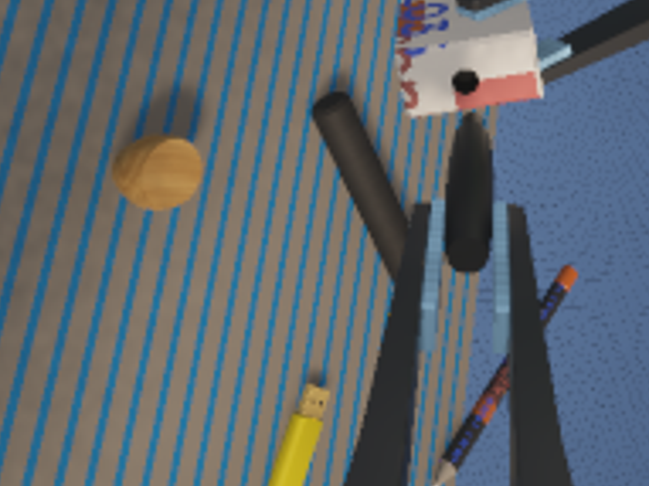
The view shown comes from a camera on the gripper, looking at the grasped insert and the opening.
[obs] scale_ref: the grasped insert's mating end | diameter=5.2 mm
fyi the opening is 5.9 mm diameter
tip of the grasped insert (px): (472, 121)
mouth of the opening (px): (465, 81)
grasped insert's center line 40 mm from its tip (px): (468, 241)
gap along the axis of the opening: 10 mm
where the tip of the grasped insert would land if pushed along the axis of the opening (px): (471, 99)
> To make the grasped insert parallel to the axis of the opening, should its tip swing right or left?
left
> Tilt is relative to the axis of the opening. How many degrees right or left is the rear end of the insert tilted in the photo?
2.8° left.
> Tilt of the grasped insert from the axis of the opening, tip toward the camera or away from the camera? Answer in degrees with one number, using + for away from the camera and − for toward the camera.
-1.1
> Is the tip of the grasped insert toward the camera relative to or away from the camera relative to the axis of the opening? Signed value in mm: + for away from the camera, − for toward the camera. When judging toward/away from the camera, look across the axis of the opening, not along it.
+4
